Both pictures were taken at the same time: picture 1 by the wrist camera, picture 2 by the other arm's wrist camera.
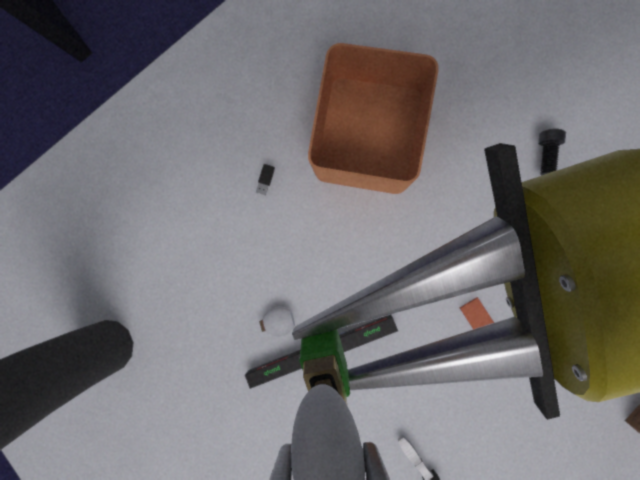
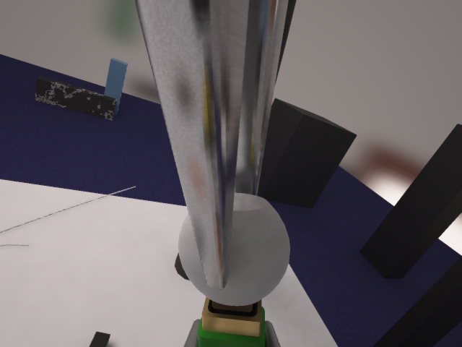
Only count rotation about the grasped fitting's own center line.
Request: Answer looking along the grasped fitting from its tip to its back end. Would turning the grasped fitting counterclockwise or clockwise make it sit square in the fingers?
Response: Counterclockwise
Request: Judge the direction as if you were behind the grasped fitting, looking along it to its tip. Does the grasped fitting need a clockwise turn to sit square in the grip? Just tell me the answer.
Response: Yes
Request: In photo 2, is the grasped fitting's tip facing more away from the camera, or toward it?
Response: Away
